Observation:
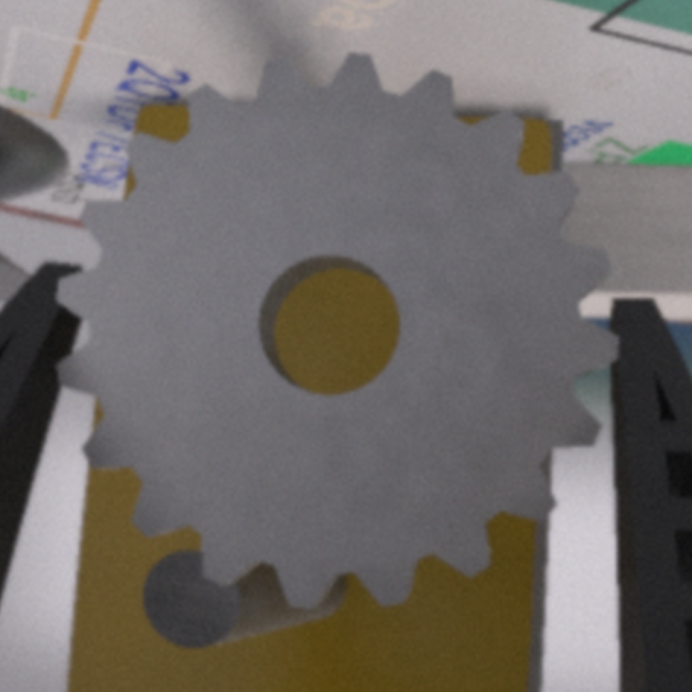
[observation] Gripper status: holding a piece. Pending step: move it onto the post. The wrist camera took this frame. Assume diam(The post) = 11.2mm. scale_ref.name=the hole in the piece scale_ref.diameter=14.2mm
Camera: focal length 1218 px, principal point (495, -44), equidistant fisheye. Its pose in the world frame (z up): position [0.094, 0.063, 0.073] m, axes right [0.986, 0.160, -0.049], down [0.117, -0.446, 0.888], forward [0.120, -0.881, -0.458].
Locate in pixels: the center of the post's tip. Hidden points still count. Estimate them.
(190, 599)
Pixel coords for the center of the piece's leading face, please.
(339, 333)
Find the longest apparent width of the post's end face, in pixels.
101 px
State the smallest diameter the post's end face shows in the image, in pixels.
94 px
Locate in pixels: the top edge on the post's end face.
(192, 550)
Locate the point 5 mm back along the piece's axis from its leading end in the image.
(334, 329)
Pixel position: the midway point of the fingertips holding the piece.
(341, 302)
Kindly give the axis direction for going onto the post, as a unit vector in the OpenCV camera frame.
[0.06, 0.46, 0.89]
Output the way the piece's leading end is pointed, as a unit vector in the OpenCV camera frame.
[-0.01, 0.39, 0.92]
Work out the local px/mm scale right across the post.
8.7
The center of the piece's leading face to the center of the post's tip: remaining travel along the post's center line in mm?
5.7 mm
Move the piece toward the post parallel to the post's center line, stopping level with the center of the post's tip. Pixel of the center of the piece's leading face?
(349, 342)
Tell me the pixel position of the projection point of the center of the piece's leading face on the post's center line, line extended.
(174, 600)
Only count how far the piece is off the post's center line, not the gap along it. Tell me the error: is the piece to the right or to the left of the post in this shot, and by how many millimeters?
To the right, 16.9 millimeters
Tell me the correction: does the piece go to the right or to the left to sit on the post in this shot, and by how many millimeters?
To the left, 16.9 millimeters
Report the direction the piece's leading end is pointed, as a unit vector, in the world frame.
[0.15, -0.99, -0.07]
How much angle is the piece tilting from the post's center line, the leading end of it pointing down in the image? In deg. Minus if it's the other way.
-4
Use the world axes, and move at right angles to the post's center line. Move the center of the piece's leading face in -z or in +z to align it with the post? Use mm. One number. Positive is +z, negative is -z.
30.7
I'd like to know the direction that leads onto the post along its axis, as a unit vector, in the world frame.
[0.22, -0.98, 0.00]
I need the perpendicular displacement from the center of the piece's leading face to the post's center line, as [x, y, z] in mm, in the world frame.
[-15.1, -3.4, 30.7]
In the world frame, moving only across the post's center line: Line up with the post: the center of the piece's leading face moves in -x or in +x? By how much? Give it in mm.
-x, 15.1 mm
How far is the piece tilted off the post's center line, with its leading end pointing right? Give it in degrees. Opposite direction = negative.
-4
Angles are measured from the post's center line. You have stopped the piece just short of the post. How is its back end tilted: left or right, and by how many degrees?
Right, 4°
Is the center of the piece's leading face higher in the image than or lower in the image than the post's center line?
Higher
